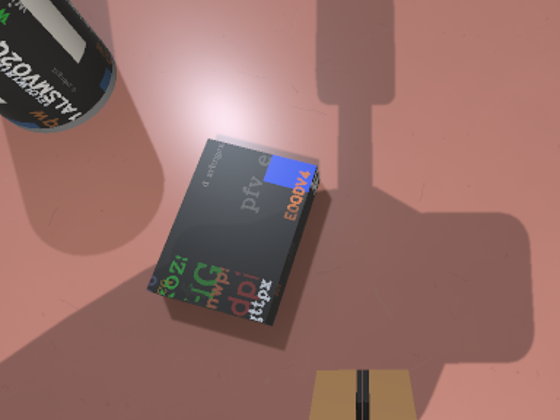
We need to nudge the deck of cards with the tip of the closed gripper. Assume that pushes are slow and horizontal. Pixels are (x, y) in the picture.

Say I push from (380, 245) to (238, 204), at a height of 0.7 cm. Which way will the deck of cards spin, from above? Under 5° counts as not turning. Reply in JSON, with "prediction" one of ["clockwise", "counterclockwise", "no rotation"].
{"prediction": "counterclockwise"}

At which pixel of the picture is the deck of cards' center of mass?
(239, 230)

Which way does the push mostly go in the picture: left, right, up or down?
left
